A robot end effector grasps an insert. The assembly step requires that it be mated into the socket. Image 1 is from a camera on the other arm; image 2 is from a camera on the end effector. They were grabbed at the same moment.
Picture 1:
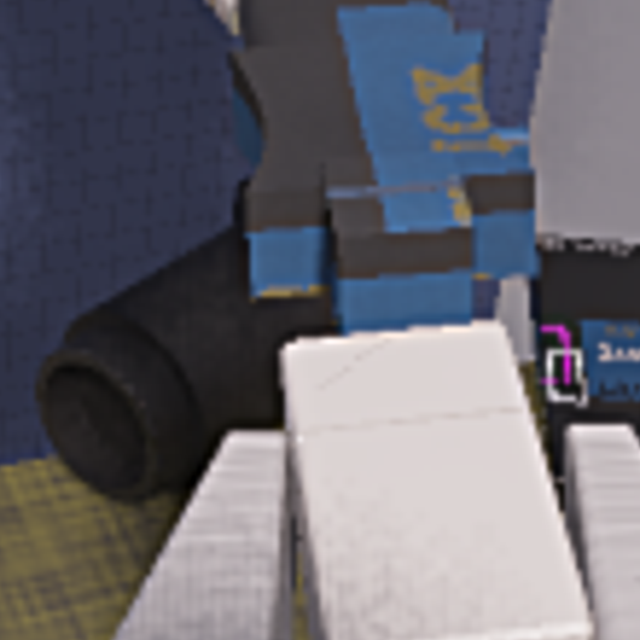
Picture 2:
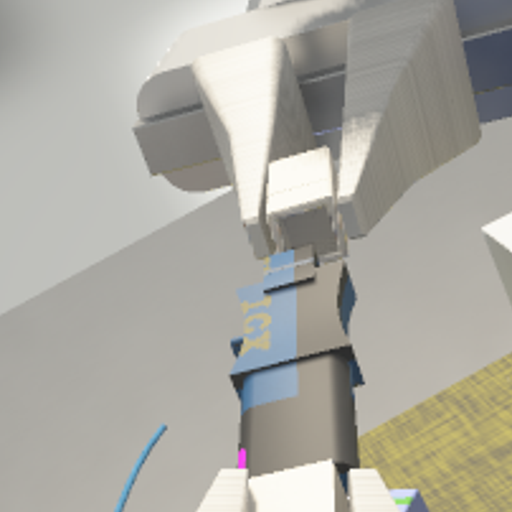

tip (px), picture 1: [406, 289]
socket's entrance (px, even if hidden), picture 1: [396, 418]
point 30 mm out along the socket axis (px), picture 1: [335, 138]
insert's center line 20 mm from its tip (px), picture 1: [372, 141]
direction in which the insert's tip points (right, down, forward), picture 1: [0.11, 0.43, -0.89]
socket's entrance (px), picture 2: [308, 236]
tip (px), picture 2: [296, 270]
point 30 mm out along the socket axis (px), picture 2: [310, 324]
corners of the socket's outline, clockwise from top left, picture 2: [276, 220], [325, 206], [339, 251], [291, 265]
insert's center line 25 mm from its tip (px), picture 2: [296, 364]
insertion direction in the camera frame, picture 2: [0.01, -0.53, 0.85]
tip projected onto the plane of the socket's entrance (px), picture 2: [296, 239]
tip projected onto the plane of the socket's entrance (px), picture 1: [435, 412]
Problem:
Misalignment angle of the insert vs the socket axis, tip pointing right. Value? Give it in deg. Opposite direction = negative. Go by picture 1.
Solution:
0
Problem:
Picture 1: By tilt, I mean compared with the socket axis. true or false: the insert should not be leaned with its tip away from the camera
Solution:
false
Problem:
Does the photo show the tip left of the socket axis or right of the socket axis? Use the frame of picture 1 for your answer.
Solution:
right
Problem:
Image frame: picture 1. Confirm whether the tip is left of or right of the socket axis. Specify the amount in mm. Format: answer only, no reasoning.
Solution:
2.1 mm right
